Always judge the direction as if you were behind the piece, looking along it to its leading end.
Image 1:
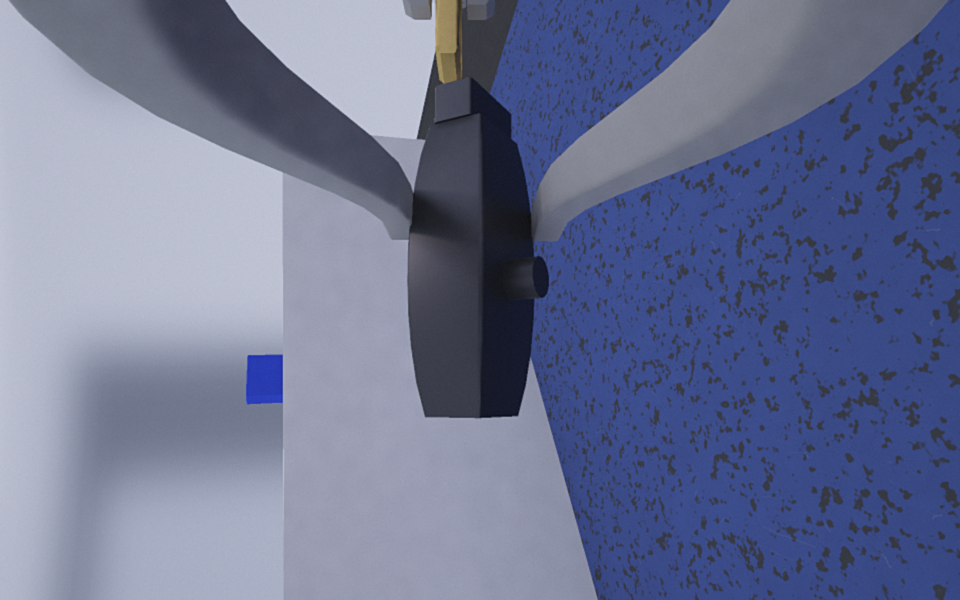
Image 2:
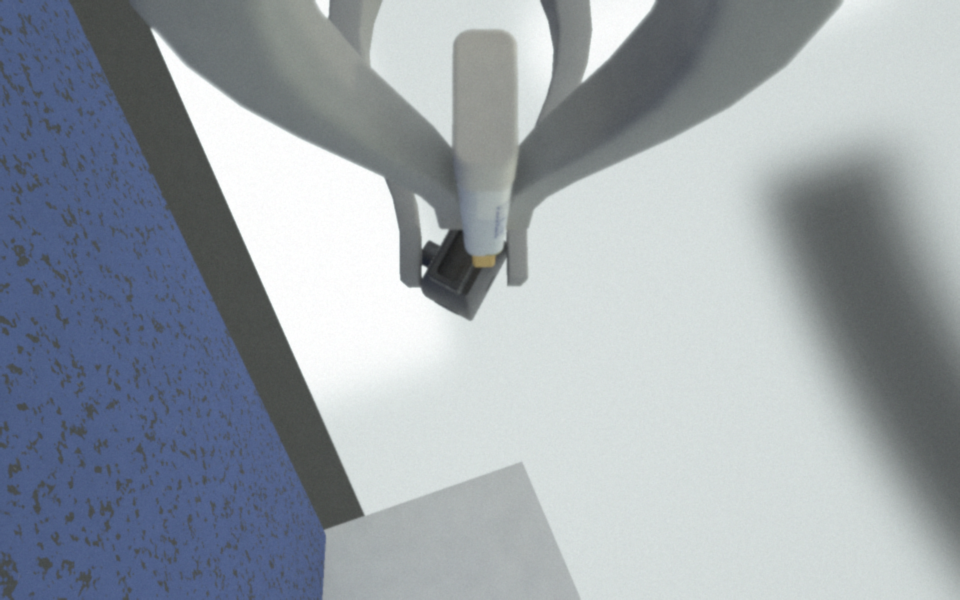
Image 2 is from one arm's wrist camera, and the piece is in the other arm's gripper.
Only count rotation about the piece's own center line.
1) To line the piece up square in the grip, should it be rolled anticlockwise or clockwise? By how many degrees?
29° clockwise
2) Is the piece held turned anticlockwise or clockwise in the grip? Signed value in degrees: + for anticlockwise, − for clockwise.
29
